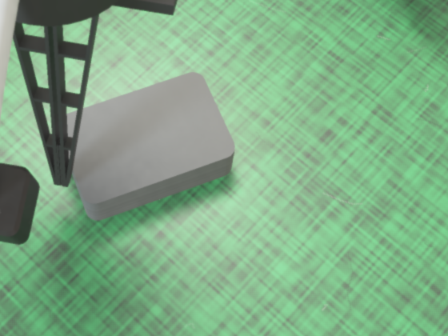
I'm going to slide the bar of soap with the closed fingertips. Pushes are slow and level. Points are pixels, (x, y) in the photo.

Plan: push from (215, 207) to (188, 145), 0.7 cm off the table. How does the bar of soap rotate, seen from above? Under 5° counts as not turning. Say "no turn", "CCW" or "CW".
CCW
